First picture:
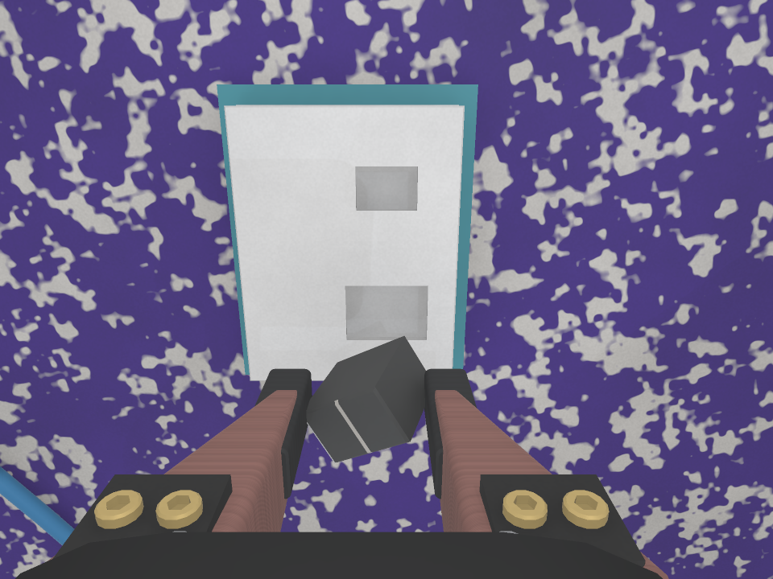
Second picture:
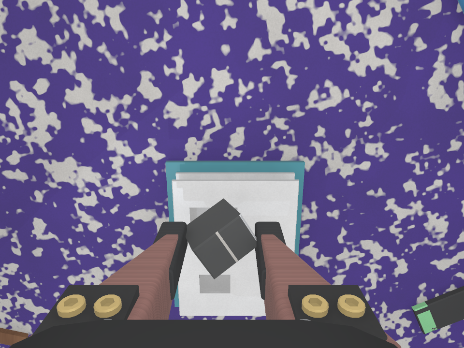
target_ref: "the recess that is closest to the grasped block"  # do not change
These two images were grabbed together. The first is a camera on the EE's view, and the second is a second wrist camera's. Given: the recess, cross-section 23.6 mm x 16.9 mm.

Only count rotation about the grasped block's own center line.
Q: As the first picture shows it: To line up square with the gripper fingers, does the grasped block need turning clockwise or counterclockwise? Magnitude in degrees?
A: 32° clockwise

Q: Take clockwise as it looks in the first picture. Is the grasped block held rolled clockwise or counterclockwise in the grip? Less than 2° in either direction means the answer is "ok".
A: Counterclockwise

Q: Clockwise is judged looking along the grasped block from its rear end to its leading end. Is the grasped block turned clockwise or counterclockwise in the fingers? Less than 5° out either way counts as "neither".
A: Counterclockwise
